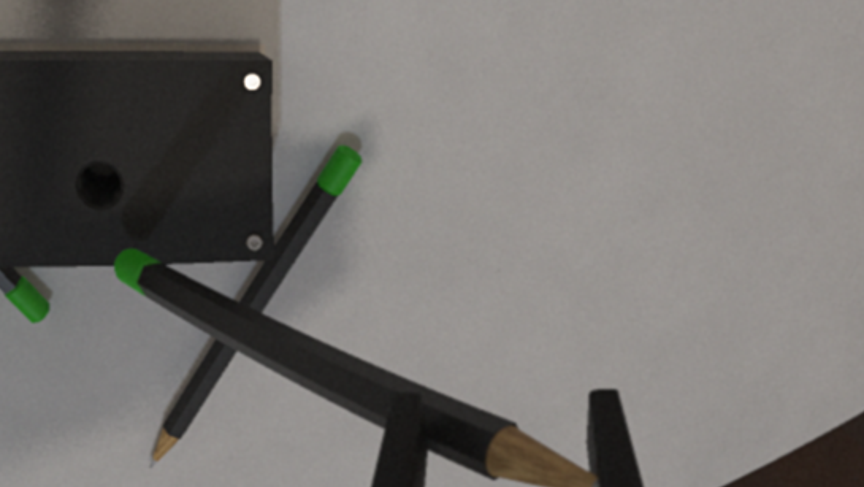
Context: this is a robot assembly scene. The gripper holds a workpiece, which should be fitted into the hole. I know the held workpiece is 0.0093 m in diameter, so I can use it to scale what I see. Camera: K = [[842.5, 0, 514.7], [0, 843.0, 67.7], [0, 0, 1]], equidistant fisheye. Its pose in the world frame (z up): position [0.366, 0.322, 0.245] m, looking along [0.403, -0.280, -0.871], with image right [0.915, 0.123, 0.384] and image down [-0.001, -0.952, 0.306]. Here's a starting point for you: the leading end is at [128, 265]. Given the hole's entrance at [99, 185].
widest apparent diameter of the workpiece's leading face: 28 px
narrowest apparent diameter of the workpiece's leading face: 25 px
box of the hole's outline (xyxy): [78, 164, 120, 206]
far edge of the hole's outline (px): [95, 206]
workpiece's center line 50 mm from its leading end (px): [226, 320]
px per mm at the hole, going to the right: 3.7
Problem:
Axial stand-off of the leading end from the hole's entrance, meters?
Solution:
Can't tell exactly when looking along the axis: roughly 0.000 to 0.018 m. A side view would settle it.
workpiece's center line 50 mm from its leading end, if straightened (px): [123, 343]
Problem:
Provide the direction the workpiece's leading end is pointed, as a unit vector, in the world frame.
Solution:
[-0.44, -0.23, -0.87]
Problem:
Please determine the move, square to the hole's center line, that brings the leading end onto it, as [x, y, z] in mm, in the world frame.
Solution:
[-7.1, 18.4, -4.1]
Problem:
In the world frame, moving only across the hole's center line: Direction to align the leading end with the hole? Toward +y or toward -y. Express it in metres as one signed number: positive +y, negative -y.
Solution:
+0.018
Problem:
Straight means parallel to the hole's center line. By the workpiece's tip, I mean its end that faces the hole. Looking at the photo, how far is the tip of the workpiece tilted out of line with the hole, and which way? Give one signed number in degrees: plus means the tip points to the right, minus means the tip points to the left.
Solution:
-25°
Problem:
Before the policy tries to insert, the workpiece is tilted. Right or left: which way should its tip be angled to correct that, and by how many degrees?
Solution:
Right, 25 degrees
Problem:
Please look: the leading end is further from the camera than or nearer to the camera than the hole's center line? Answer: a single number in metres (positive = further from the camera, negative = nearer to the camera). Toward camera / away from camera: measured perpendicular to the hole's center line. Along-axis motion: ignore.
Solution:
+0.017
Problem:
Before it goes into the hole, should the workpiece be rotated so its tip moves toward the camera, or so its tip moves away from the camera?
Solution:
It should be rotated so its tip moves toward the camera.
